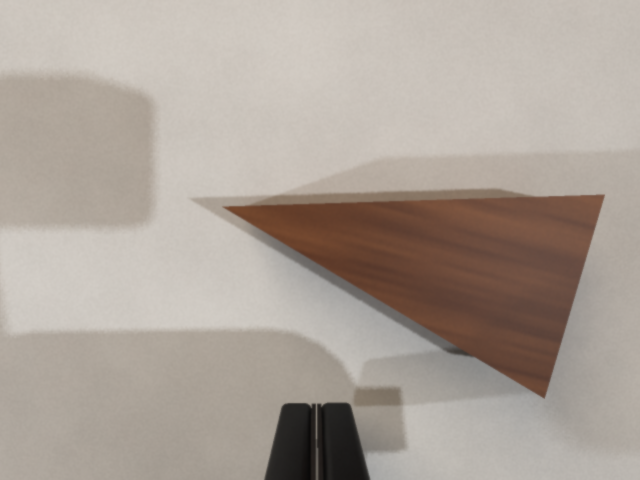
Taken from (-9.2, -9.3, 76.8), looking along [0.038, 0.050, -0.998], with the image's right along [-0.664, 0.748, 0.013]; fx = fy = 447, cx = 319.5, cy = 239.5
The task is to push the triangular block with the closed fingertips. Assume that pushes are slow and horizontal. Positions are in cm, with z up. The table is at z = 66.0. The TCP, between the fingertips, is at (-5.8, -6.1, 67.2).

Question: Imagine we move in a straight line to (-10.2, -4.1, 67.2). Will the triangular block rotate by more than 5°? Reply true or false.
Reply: true
